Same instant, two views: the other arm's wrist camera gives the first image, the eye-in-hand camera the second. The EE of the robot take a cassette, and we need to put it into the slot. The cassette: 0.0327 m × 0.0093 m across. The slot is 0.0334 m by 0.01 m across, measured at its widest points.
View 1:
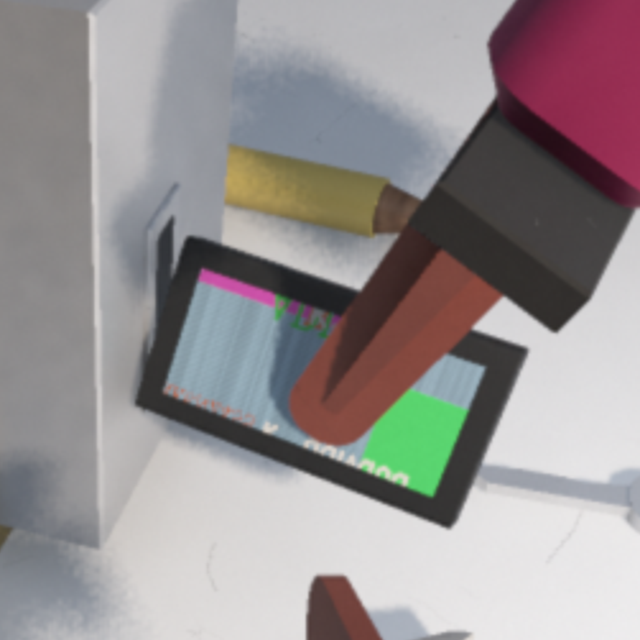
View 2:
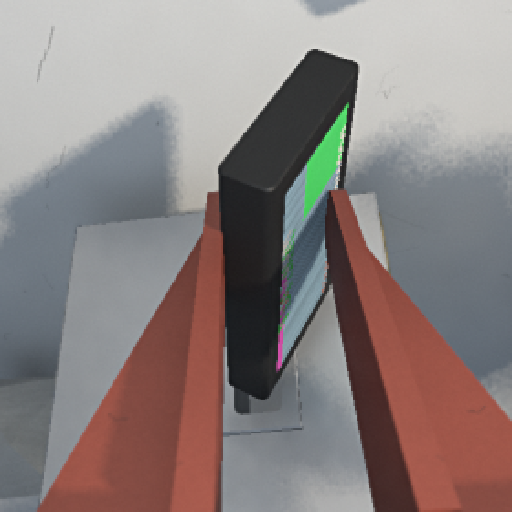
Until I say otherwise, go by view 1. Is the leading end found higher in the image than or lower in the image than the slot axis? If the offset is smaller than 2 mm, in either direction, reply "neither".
lower
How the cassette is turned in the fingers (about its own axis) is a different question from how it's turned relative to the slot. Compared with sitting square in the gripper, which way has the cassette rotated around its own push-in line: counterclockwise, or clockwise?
It has rotated clockwise, by 29.3 degrees.
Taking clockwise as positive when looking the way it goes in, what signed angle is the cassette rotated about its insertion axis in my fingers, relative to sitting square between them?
29.3°
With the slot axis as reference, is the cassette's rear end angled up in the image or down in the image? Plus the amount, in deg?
down, 7.9°
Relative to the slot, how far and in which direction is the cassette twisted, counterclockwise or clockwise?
It's twisted 29.6° clockwise.
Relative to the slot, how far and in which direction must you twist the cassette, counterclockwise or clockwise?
Twist it 29.6° counterclockwise.
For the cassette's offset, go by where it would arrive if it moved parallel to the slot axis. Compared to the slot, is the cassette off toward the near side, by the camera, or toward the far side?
Toward the near side, 5 mm.
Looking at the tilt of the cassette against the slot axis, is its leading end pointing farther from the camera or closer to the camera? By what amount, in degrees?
farther, 4.9°
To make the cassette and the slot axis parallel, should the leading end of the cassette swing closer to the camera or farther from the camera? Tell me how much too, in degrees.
closer, 4.9°
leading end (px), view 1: [167, 322]
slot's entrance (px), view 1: [163, 303]
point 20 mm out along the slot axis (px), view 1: [264, 323]
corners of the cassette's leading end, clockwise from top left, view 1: [185, 234], [202, 236], [150, 402], [132, 406]
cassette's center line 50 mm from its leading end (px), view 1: [418, 414]
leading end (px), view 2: [281, 332]
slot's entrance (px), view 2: [255, 340]
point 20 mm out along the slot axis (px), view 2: [241, 293]
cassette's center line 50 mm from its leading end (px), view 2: [290, 171]
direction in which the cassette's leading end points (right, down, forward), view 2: [0.00, 0.66, 0.75]
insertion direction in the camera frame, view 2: [0.14, 0.61, 0.78]
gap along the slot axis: 3 mm
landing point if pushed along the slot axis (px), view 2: [282, 338]
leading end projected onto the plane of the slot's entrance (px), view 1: [153, 319]
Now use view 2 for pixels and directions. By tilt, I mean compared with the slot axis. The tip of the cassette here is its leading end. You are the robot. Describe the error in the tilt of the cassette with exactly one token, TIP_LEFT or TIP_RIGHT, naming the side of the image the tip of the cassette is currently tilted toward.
TIP_LEFT
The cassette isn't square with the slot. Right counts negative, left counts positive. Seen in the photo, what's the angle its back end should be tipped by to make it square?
9.0°
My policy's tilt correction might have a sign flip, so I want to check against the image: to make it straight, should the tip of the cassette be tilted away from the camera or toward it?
The tip should be tilted away from the camera.
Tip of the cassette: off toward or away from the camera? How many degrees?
Toward, 1.9°
